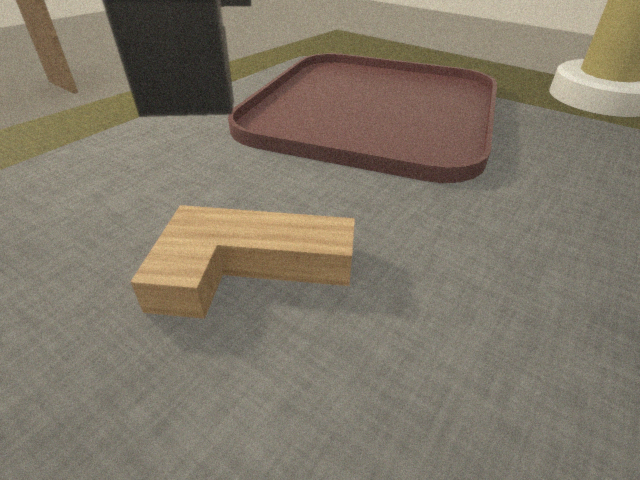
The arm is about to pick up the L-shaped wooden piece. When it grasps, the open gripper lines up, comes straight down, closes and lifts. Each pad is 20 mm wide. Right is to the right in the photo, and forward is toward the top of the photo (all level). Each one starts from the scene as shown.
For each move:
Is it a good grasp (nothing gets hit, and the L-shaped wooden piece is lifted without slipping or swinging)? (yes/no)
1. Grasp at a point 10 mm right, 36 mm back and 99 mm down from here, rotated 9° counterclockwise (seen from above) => no
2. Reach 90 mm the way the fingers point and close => yes
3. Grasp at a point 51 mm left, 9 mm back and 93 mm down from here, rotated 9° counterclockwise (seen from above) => no
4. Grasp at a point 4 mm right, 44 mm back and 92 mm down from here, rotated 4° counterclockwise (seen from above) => no
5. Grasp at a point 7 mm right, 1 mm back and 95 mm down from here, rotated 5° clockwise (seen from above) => yes
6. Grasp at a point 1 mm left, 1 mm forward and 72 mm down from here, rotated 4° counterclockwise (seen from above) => no
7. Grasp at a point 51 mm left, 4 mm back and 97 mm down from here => no
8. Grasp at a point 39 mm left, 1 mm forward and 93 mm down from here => no
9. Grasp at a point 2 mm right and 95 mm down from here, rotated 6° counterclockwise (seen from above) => yes
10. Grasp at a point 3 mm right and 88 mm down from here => yes
